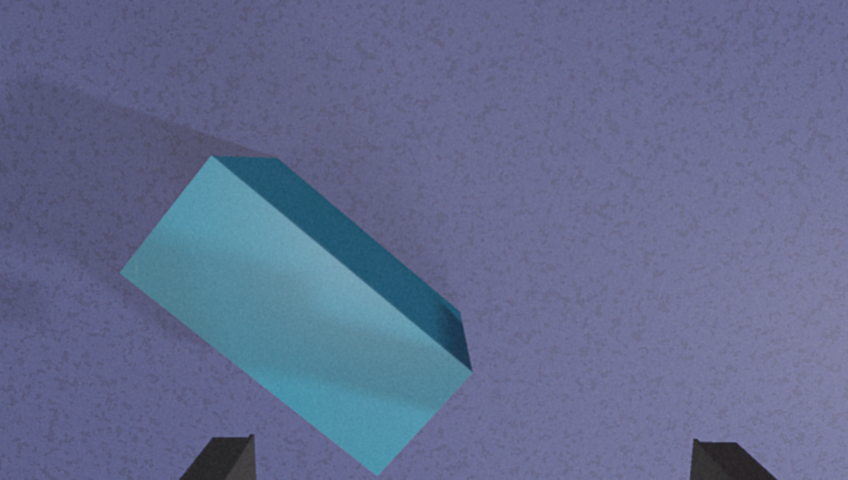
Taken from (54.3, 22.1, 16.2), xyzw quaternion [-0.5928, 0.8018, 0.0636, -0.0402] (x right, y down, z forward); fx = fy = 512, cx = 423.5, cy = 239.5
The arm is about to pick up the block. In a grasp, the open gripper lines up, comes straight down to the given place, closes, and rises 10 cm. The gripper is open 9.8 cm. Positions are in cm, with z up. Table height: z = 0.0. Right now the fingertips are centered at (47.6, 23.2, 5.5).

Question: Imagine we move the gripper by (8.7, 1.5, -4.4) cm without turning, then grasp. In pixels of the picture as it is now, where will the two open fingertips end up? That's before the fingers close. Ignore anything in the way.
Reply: (154, 118) and (494, 119)

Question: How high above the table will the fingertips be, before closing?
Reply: 1.1 cm

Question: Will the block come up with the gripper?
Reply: No

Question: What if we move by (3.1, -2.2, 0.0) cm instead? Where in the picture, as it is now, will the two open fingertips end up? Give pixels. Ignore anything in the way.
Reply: (302, 303) and (759, 306)

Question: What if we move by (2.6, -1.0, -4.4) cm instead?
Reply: (306, 290) and (629, 292)
